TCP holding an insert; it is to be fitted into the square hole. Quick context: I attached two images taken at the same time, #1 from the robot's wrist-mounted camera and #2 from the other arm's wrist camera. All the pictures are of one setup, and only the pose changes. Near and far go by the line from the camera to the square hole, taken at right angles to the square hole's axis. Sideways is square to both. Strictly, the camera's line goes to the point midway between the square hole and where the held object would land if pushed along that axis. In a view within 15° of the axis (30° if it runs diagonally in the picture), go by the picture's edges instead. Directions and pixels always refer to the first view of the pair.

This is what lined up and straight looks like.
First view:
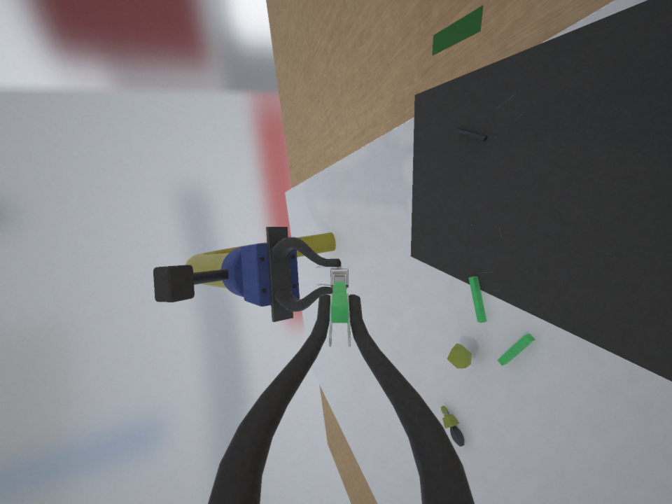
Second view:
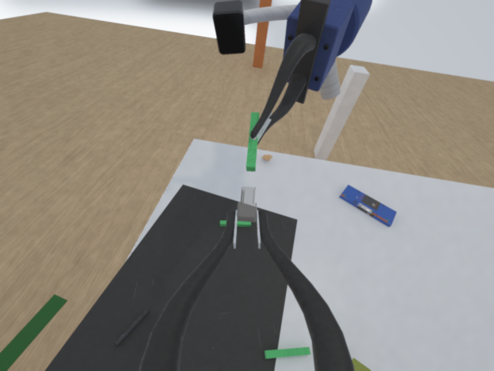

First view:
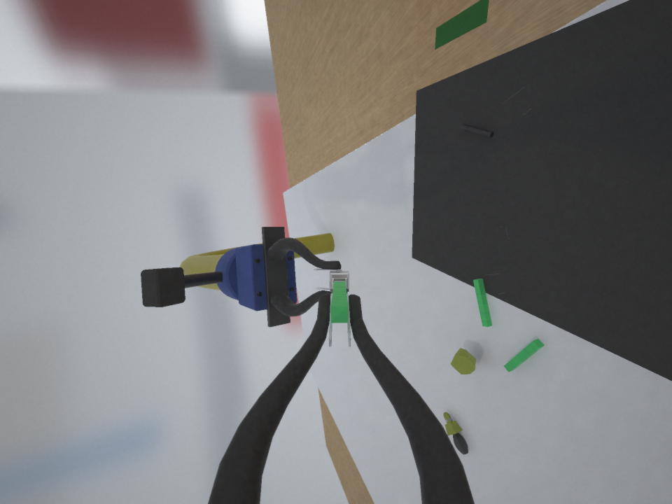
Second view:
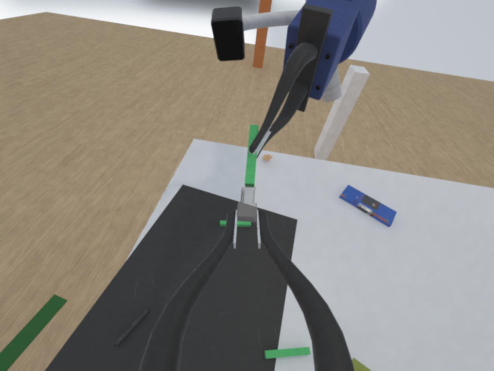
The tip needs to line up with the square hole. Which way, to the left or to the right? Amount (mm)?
0 mm
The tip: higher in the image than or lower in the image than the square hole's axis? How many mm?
0 mm
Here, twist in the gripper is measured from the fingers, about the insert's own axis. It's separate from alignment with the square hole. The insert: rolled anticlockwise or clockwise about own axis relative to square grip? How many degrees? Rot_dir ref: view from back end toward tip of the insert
0°
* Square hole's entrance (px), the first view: [339, 286]
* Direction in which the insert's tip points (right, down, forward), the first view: [0.01, -0.08, 1.00]

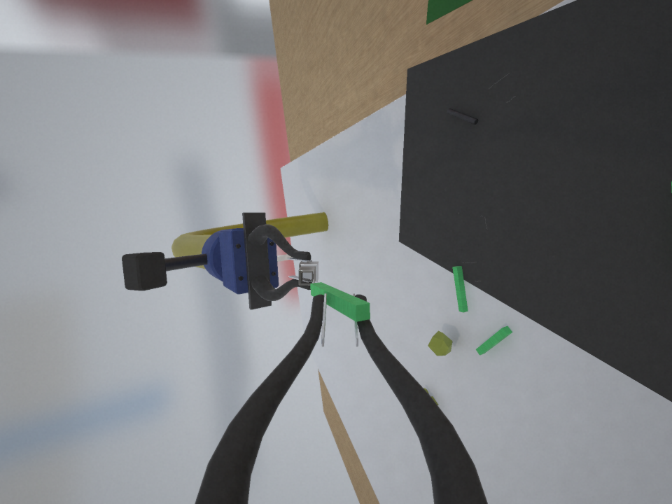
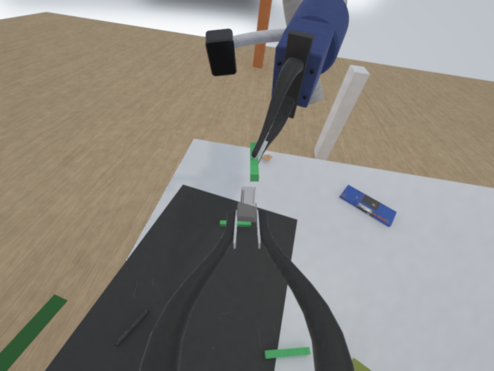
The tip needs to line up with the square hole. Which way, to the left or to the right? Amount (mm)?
8 mm left
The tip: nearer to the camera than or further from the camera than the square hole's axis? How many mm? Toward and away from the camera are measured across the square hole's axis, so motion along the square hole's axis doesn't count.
0 mm
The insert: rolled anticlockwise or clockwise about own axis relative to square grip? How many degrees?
1° anticlockwise
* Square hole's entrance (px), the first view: [306, 278]
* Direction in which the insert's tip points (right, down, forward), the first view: [-0.44, -0.07, 0.90]

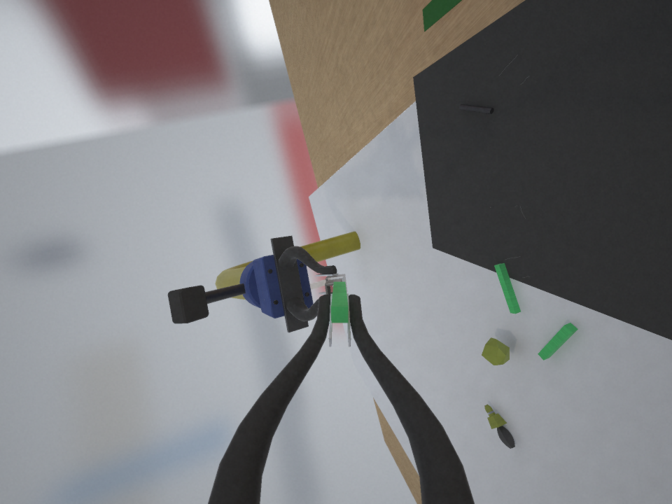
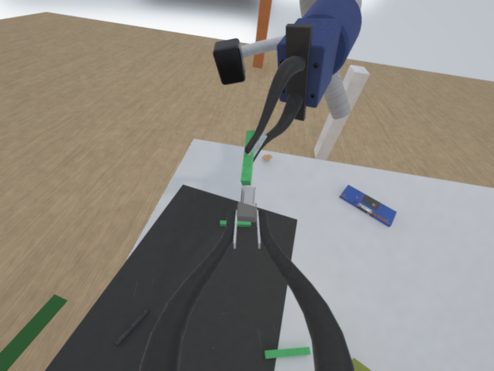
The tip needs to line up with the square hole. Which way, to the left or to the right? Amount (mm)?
3 mm left
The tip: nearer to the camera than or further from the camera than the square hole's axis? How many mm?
6 mm nearer
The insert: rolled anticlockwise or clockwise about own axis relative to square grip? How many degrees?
0°
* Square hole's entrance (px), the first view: [333, 291]
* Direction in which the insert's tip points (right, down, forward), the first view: [0.01, -0.08, 1.00]
